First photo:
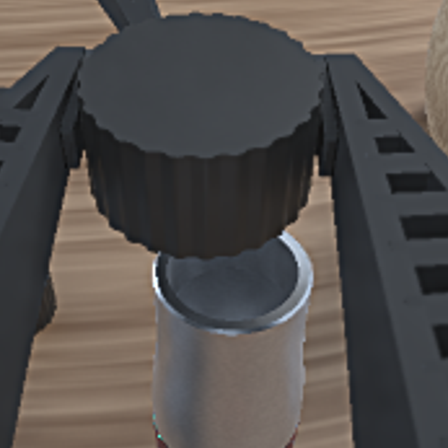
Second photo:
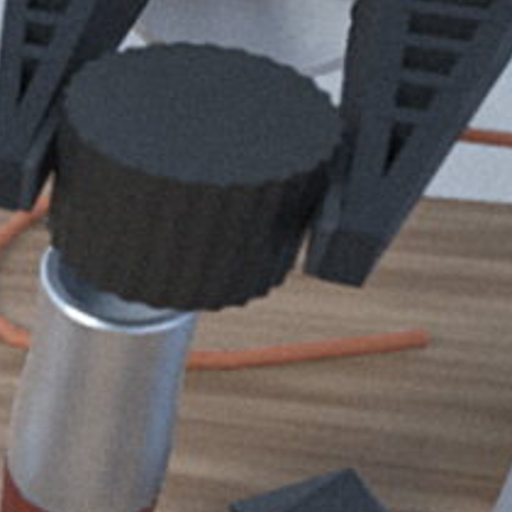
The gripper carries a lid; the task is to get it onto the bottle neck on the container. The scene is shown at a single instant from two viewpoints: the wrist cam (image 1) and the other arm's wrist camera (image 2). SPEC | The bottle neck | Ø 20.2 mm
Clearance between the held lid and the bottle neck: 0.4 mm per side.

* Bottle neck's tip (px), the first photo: (233, 269)
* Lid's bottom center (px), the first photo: (200, 175)
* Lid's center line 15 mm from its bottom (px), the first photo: (200, 77)
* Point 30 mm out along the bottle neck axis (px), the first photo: (240, 75)
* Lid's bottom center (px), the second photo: (169, 231)
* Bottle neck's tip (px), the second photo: (124, 271)
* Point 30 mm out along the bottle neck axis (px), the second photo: (172, 47)
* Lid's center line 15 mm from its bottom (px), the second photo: (199, 109)
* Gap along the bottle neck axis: 11.6 mm
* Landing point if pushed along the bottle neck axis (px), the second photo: (150, 307)
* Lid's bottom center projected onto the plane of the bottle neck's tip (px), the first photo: (200, 239)

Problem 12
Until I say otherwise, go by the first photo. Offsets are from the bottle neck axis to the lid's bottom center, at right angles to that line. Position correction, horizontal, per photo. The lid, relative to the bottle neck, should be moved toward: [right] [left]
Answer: Right

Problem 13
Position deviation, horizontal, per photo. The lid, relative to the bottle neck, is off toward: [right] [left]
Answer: Left

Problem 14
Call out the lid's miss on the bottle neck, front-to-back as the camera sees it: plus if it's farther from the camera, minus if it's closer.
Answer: +5.3 mm

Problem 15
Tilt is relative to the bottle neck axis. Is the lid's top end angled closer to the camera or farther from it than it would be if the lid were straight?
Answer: It's angled closer to the camera.

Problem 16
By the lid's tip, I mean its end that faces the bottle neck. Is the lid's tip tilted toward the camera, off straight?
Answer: No.
